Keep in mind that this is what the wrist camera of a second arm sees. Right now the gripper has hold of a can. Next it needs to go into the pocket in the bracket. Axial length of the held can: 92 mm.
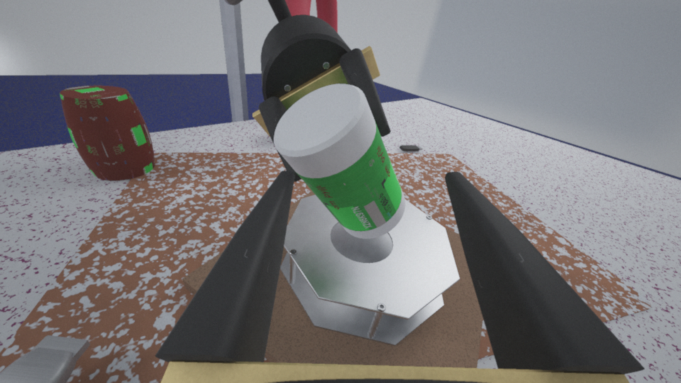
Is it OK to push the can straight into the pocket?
Not yet. Tilt the can's top 25 deg right and 27 deg away from the camera, pivoting on its lower end. Shift the can 2.0 mm left and 2.6 mm away from the camera. Then push it straight in.
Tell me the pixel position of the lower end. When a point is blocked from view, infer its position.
(371, 208)
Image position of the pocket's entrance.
(361, 237)
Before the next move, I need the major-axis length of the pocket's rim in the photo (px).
64 px
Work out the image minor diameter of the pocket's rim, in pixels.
44 px
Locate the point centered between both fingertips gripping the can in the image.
(339, 156)
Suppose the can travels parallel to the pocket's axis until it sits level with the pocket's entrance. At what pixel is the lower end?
(363, 240)
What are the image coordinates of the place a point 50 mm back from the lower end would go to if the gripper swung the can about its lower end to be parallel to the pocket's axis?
(386, 149)
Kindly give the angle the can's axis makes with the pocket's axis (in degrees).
36 deg
